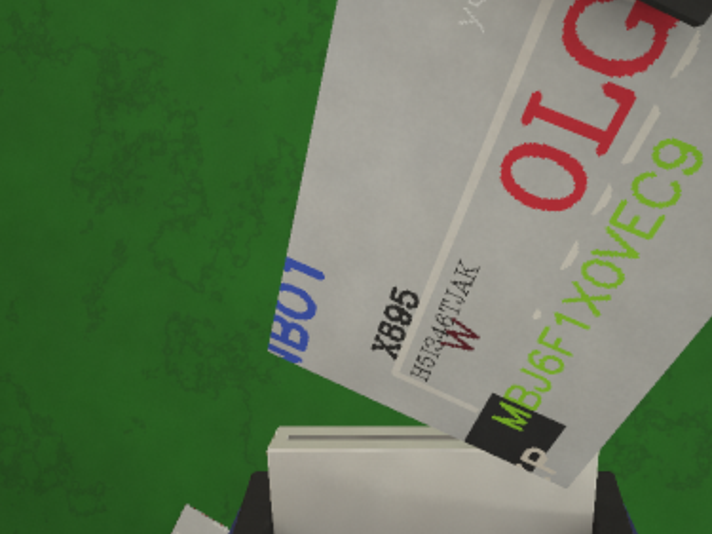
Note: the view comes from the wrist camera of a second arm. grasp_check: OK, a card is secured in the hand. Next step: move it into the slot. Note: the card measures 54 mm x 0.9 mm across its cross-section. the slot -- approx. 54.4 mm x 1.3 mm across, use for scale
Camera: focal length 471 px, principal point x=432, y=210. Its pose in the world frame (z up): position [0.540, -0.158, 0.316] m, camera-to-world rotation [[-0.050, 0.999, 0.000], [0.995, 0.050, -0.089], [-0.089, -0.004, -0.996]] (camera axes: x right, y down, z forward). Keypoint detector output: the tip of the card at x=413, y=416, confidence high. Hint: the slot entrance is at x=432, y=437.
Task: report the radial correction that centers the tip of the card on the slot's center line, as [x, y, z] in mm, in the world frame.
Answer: [-1.8, 2.4, -7.9]

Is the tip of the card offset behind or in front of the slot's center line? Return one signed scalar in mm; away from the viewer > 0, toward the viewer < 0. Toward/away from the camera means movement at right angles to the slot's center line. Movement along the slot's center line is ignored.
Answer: -8

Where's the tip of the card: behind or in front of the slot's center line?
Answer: In front

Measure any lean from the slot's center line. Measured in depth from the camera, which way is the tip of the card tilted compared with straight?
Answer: Away from the camera

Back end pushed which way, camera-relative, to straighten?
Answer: Away from the camera.

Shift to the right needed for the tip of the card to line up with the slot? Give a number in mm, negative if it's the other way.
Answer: +3

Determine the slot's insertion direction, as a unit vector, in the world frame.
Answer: [0.98, 0.03, -0.21]

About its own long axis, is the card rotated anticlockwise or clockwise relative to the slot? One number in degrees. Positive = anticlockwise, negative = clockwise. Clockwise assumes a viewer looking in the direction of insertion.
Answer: -12.3

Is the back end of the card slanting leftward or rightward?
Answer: It slants rightward.
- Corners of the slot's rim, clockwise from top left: x=294, y=435, x=571, y=435, x=573, y=439, x=292, y=439
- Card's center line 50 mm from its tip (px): x=538, y=152
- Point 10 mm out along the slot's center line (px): x=432, y=389
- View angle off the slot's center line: 52.4°
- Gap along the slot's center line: 10 mm
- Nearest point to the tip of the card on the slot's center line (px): x=432, y=389
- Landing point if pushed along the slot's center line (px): x=414, y=468
